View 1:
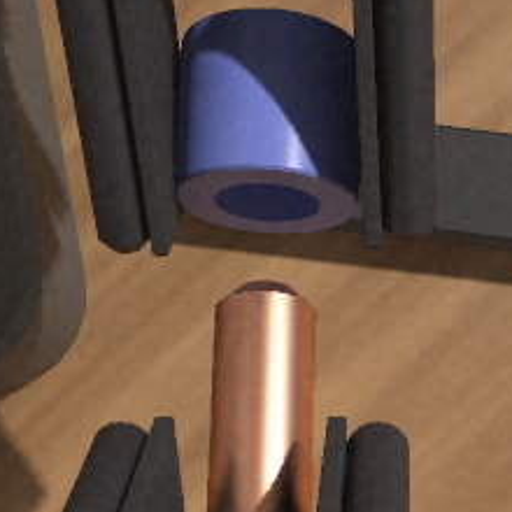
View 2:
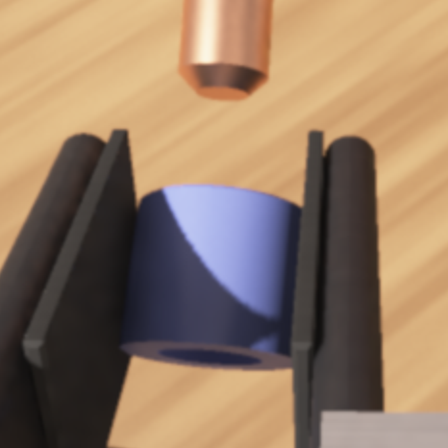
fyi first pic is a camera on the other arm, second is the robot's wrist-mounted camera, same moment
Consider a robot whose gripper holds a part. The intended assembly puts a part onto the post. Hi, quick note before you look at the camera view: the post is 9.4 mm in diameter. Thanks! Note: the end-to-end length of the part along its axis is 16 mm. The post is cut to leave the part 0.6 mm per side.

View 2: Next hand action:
Tilt the part's tail end 3 degrees right and 7 degrees away from the camera, pivoting on its leading end. Shift the part 1.3 mm left and 4.2 mm toward the camera. Then push it straight on.
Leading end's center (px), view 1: (267, 203)
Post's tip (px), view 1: (266, 292)
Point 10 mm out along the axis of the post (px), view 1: (269, 196)
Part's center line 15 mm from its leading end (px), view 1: (273, 59)
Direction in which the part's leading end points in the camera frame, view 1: [-0.03, 0.99, -0.11]
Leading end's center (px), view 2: (226, 211)
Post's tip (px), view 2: (222, 94)
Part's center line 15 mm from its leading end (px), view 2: (210, 352)
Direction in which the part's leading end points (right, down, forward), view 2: [0.07, -0.95, 0.30]
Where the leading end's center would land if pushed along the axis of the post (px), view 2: (233, 105)
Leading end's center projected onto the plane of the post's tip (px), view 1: (264, 311)
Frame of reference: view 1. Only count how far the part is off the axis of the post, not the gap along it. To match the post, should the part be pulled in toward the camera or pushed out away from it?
Pulled in
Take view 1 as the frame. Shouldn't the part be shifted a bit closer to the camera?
Yes
